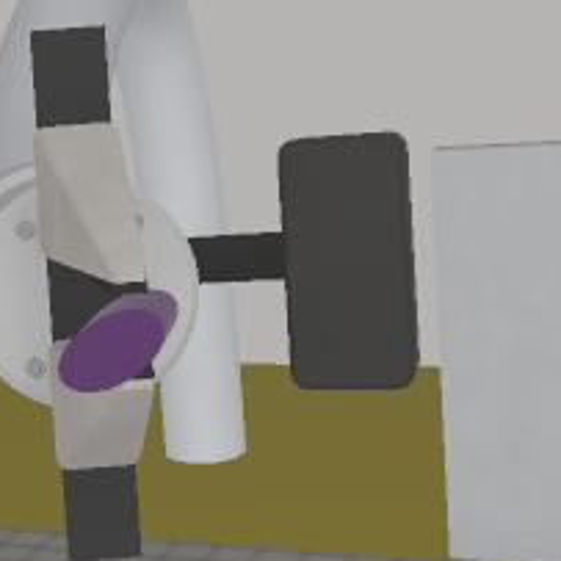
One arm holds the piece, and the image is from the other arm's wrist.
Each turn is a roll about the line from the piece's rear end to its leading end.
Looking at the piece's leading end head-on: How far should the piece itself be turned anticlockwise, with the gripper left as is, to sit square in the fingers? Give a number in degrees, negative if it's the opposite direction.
-28

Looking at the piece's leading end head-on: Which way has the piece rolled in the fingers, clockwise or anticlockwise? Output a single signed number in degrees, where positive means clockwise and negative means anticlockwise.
-28

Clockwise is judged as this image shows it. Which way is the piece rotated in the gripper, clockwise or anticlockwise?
Anticlockwise
